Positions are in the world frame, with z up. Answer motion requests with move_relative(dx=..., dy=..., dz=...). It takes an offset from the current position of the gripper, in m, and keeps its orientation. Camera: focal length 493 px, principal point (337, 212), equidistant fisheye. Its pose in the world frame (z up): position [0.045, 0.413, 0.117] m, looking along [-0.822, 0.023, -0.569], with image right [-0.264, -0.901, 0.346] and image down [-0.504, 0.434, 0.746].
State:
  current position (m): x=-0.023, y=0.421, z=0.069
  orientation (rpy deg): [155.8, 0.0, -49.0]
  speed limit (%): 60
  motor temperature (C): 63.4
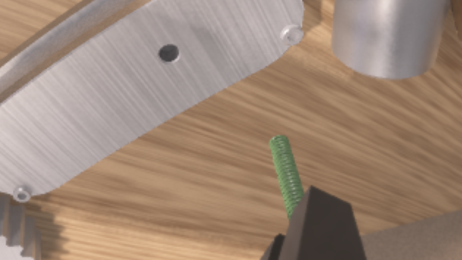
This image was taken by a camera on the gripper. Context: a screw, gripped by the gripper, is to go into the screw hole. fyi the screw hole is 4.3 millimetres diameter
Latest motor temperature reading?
63.4 C
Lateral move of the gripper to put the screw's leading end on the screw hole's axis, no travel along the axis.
move_relative(dx=0.015, dy=0.013, dz=0.000)
